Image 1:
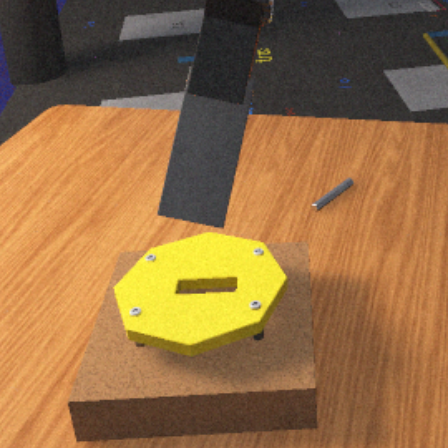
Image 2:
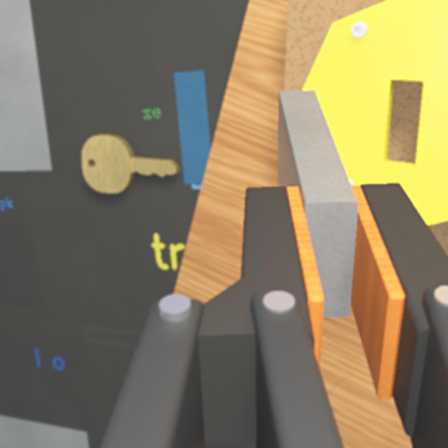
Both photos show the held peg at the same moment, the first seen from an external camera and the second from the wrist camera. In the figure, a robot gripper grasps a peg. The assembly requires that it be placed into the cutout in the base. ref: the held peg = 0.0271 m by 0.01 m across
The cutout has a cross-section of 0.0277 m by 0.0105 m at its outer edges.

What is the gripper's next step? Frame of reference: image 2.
Tilt the peg's tail end 24.5° left and 16.1° up in the image, pivoting on its tip. Move the peg 20.2 mm right. Then guide it straight in.
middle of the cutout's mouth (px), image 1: [206, 284]
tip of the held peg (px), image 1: [191, 220]
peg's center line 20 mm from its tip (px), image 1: [201, 171]
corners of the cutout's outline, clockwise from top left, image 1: [178, 279], [237, 275], [236, 290], [175, 294]
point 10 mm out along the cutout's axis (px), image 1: [204, 266]
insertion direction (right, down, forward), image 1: [0.06, 0.93, 0.37]
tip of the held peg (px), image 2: [295, 137]
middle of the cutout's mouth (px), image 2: [402, 123]
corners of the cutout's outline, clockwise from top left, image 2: [390, 80], [423, 81], [414, 166], [382, 163]
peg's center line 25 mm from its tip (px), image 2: [306, 179]
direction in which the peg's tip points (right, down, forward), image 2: [-0.01, -0.49, 0.87]
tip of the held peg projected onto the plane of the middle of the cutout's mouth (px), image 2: [342, 120]
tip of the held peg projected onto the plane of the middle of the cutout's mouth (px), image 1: [203, 315]
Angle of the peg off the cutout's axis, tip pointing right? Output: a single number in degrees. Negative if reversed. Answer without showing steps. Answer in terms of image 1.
-19.7
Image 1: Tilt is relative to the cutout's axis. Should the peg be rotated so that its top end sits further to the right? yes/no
no
